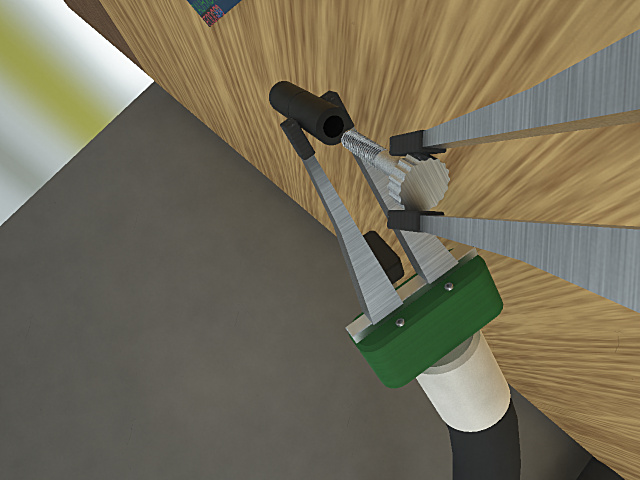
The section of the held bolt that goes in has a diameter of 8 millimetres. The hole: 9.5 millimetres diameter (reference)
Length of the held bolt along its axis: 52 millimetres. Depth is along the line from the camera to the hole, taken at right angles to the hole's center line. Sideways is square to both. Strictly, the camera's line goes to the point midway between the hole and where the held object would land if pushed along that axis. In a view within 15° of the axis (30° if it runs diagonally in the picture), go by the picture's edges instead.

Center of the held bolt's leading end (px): (349,138)
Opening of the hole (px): (333,126)
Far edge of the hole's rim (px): (342,131)
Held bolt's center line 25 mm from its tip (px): (381,159)
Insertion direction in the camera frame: [-0.40, -0.43, 0.81]
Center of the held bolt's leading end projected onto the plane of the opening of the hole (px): (338,131)
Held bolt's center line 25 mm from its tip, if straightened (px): (380,157)
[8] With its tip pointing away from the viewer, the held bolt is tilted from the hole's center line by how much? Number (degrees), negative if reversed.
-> -2
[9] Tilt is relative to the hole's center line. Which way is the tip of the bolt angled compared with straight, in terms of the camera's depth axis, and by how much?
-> Toward the camera, 2°
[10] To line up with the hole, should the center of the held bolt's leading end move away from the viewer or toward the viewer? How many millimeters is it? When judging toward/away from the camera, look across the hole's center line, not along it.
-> 3.3 mm toward
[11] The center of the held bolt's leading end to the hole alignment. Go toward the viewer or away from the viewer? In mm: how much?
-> 3.3 mm toward
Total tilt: 2°
